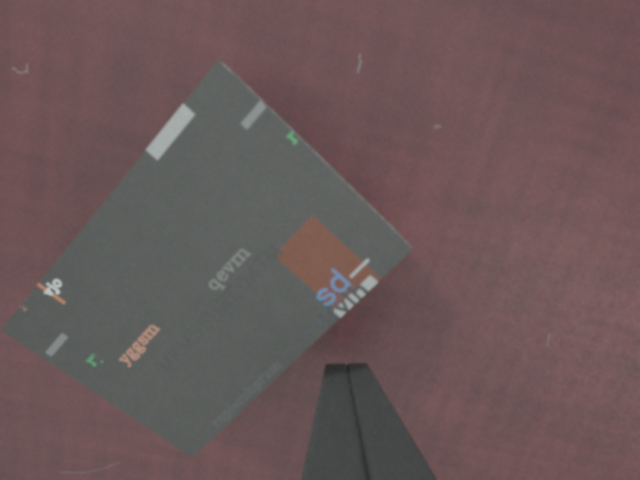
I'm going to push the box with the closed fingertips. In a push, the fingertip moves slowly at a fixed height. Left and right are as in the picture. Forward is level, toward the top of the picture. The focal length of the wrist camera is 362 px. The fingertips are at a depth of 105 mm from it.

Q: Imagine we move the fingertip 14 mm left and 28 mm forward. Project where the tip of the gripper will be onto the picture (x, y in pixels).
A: [294, 282]

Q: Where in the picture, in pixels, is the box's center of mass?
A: [214, 273]

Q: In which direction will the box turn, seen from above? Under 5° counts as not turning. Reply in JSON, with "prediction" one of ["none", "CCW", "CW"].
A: {"prediction": "CCW"}
